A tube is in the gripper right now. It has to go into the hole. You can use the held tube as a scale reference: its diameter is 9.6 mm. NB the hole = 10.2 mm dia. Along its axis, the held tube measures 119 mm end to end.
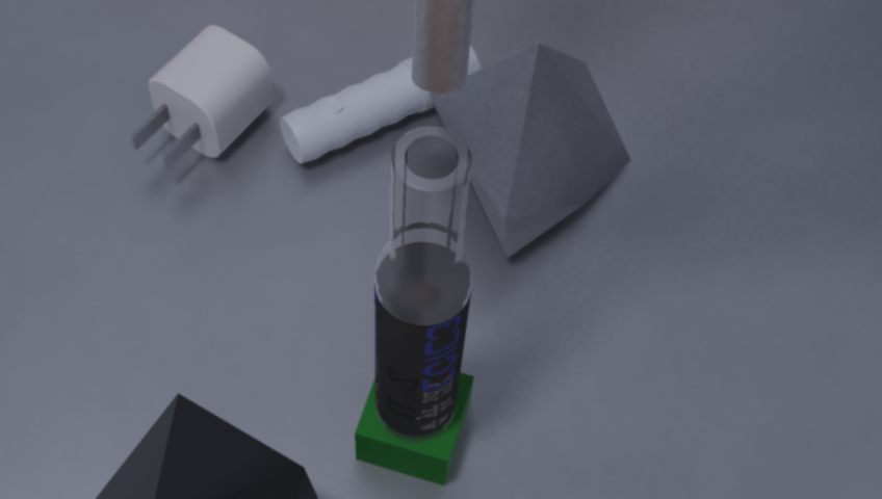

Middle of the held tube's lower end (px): [439, 77]
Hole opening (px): [431, 157]
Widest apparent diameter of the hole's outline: 54 px
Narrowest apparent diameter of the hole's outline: 43 px
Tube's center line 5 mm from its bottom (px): [440, 52]
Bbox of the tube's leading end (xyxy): [411, 62, 467, 93]
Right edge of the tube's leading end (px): [467, 79]
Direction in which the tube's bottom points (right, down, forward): [-0.06, 0.74, 0.67]
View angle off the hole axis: 36°
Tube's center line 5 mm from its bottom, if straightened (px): [440, 58]
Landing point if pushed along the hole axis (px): [433, 157]
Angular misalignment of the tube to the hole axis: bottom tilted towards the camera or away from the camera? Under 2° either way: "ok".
Towards
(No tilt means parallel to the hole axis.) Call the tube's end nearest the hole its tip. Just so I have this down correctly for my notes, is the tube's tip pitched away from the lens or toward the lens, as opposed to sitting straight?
Toward
